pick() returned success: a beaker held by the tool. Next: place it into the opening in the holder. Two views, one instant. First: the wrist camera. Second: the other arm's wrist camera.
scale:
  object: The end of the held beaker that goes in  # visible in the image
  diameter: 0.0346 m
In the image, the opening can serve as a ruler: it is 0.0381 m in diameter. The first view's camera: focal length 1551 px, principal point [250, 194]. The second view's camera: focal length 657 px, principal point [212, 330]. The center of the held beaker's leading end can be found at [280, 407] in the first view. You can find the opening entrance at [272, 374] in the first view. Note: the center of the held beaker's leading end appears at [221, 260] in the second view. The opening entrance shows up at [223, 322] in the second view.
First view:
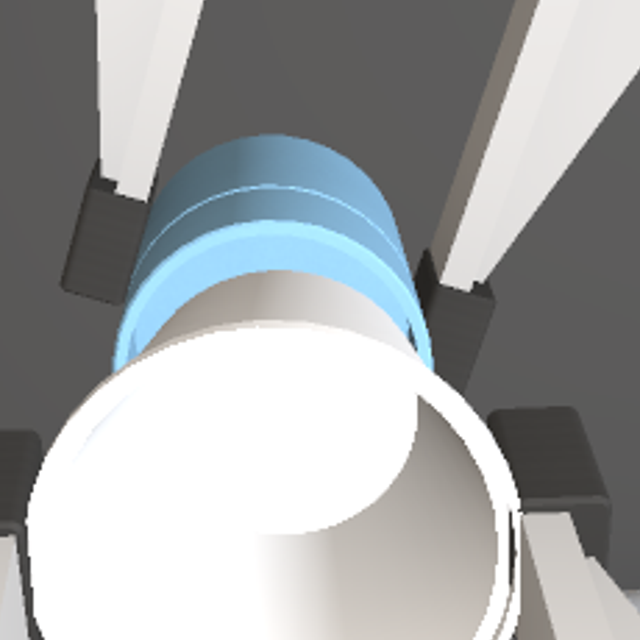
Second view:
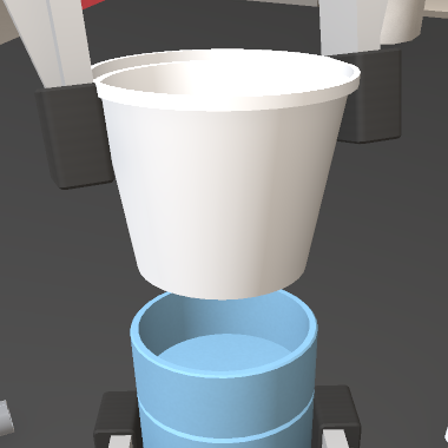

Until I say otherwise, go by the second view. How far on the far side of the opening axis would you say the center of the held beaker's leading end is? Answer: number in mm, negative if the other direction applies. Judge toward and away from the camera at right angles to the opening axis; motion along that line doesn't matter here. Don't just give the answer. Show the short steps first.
The second view: leading end at [221, 260], opening at [223, 322]
The first view: leading end at [280, 407], opening at [272, 374]
Let g be the gap along the axis, d the offset away from the second view's camera, and s the offset to the right in the second view
s ≈ 0.0 mm
In the second view it looks 12.8 mm out along the axis: 0.86 g + 0.51 d = 12.8
In the first view it looks 3.9 mm out along the axis: 0.38 g + 0.88 d - 0.28 s = 3.9
Solving: g = 16.5 mm, d = -2.7 mm
So: -2.7
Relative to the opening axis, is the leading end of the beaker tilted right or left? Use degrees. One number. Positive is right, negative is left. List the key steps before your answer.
Leading end at [221, 260]
30 mm back along its center line: [221, 110]
If it were straight, that would be at [217, 111]
The difference has a component of 4.4 px right
At about 5.46 px/mm, that's 4.4 / 5.46 = 0.8 mm
Its back end leans asin(0.8 / 30) = 2° that way, so its leading end points left
So: -2
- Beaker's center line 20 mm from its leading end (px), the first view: [277, 482]
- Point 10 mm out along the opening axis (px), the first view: [273, 405]
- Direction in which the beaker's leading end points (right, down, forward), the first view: [0.03, -0.27, 0.96]
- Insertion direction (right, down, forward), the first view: [0.01, -0.27, 0.96]
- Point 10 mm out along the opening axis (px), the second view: [222, 282]
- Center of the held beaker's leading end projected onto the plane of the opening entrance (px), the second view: [223, 328]
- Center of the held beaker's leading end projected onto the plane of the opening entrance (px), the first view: [278, 356]
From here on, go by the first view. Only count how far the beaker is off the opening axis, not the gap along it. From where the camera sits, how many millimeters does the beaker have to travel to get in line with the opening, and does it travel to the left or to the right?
0.9 mm, to the left
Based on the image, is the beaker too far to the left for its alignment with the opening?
No
